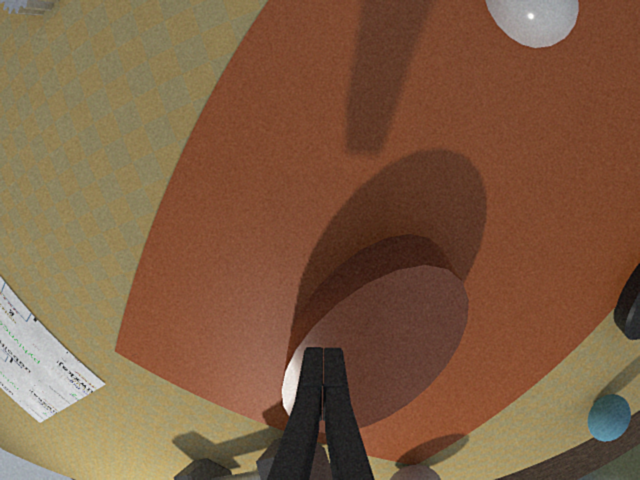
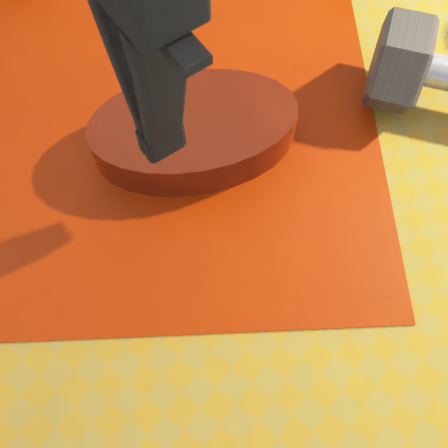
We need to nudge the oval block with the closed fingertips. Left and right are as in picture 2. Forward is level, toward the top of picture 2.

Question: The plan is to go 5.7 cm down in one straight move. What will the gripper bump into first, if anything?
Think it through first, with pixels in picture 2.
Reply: Path of the gripper's tip: (163, 146) to (172, 192)
Height above the table: 5.9 cm to 0.1 cm
After 2.8 cm, a finger hits the oval block at (174, 174).
Answer: The oval block
